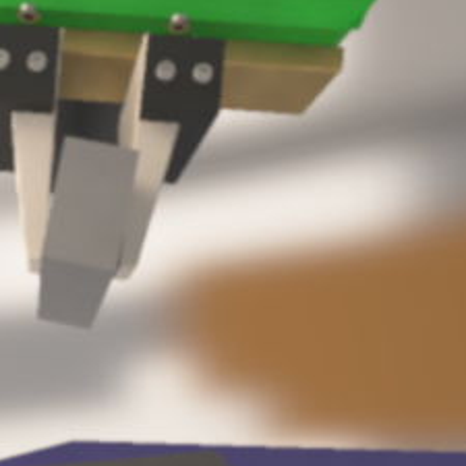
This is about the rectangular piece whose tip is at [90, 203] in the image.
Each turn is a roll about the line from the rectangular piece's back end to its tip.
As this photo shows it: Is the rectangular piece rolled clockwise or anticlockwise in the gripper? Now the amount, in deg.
clockwise, 7°

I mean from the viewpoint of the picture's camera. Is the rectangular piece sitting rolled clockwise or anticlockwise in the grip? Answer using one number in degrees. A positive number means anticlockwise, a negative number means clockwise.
-7
